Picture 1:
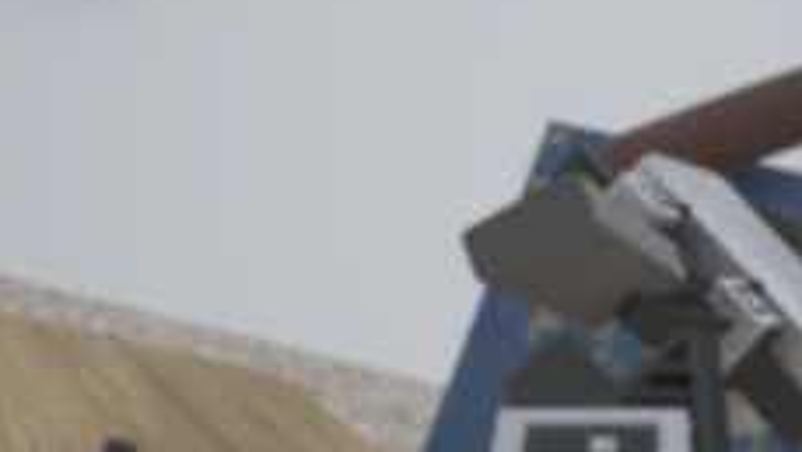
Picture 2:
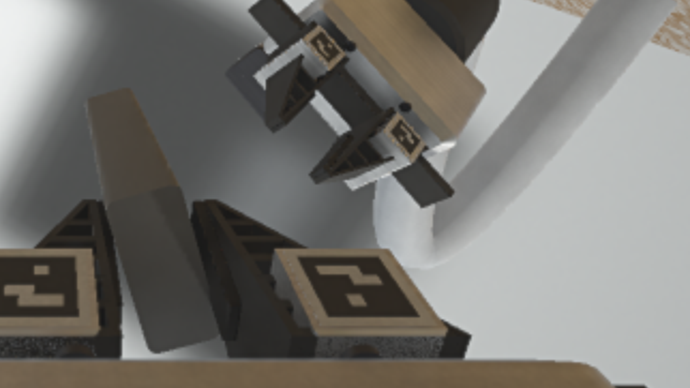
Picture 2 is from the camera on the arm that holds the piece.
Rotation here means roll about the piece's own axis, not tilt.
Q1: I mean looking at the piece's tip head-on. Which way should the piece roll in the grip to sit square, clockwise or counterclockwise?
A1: Counterclockwise
